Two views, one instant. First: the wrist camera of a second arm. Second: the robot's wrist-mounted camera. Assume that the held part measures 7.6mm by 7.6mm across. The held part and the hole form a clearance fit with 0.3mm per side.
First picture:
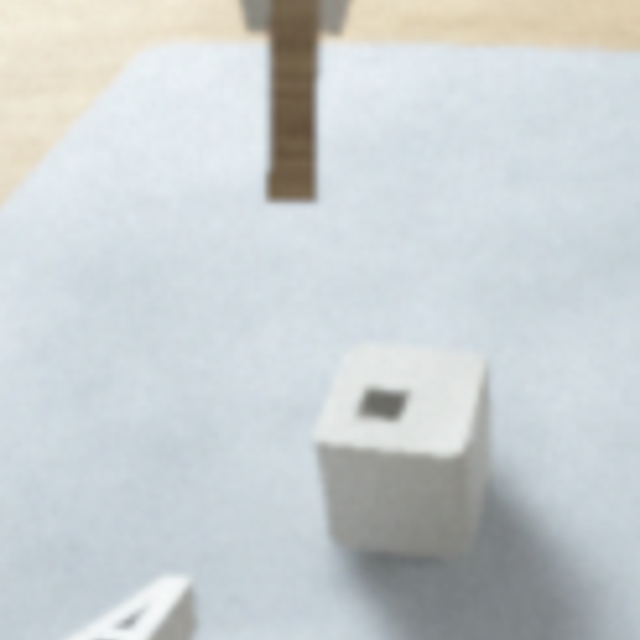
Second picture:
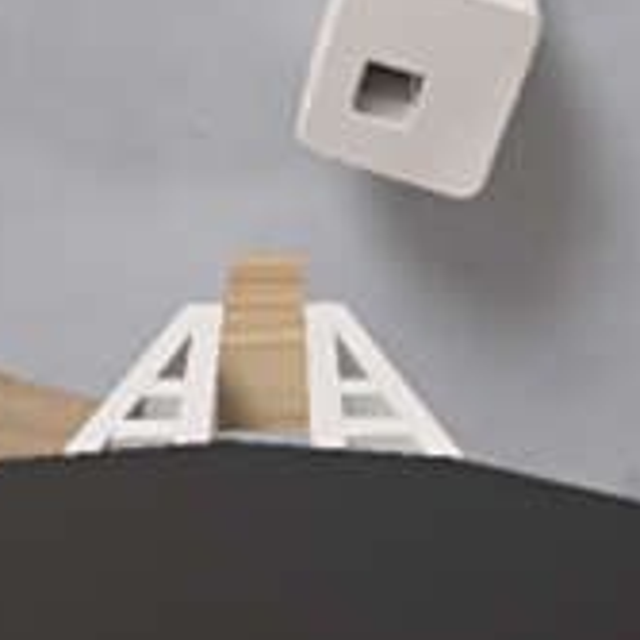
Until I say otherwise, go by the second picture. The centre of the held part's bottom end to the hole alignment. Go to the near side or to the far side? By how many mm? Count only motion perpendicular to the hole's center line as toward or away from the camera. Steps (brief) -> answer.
The second picture: tip at (267, 289), hole at (387, 95)
The first picture: tip at (291, 199), hole at (383, 404)
Let g be the gap along the axis, d the offset away from the second picture's camera, and s the offset to the right in the second picture
s ≈ -10.8 mm
In the second picture it looks 22.6 mm out along the axis: 0.43 g + 0.9 d + 0.05 s = 22.6
In the first picture it looks 32.9 mm out along the axis: 0.78 g - 0.62 d - 0.08 s = 32.9
Solving: g = 44.6 mm, d = 4.4 mm
Answer: Near side, 4.4 mm
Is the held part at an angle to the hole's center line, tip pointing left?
Yes
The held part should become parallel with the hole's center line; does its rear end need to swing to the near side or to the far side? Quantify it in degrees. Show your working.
If it were straight, the held part would be seen about 33° from end-on
It's seen about 12° from end-on
Its rear end leans 33 - 12 = 21° to the near side, so its tip points to the far side
Answer: Far side, 21°
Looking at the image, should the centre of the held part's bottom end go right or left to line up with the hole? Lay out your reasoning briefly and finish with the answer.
Tip at (267, 289), hole at (387, 95)
Gap along the axis ≈ 44.5 mm
Pushed straight in, it lands at (304, 110)
Its miss has a component of 79.6 px left
Scale that way ≈ 7.35 px/mm
Offset = 79.6 / 7.35 = 10.8 mm
Answer: Right
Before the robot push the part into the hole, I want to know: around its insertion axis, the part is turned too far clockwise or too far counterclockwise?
Too far counterclockwise
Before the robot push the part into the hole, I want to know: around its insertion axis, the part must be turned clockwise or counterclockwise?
Clockwise
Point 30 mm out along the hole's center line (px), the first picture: (370, 261)
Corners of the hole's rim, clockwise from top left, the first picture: (366, 388), (410, 392), (400, 421), (355, 416)
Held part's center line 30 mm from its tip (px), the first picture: (295, 4)
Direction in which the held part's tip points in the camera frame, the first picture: [-0.04, 0.97, 0.26]
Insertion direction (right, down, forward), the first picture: [0.02, 0.81, 0.59]
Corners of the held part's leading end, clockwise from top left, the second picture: (232, 255), (301, 254), (302, 323), (233, 324)
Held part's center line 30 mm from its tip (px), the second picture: (264, 360)
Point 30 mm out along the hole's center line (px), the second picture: (376, 206)
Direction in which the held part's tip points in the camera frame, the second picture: [0.01, -0.03, 1.00]
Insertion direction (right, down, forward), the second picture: [0.12, -0.37, 0.92]
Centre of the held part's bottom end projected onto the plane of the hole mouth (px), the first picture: (320, 420)
